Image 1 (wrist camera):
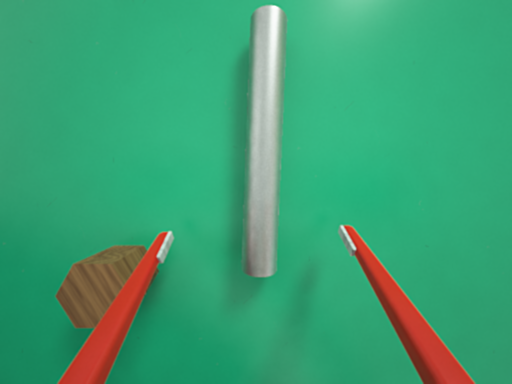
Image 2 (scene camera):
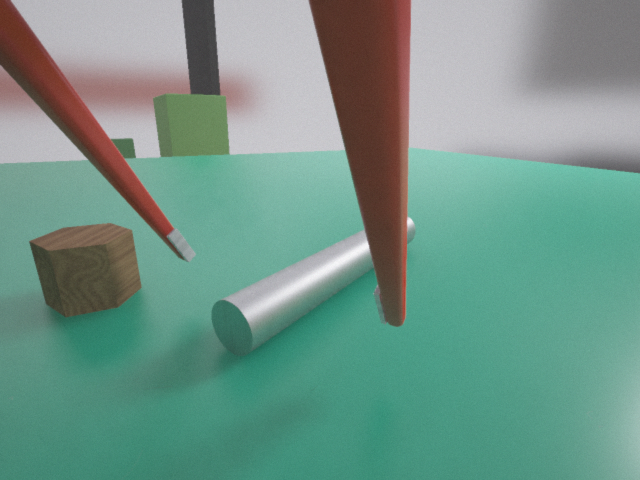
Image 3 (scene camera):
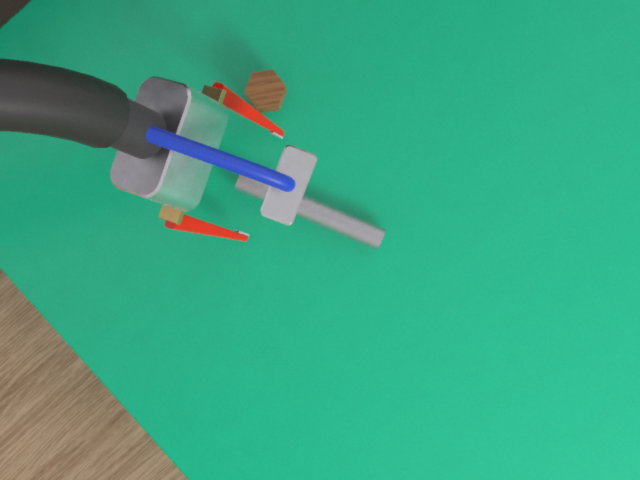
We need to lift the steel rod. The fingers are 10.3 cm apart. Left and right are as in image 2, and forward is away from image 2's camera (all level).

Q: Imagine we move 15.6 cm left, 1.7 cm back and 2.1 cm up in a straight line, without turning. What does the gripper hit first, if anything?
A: The hexagonal block
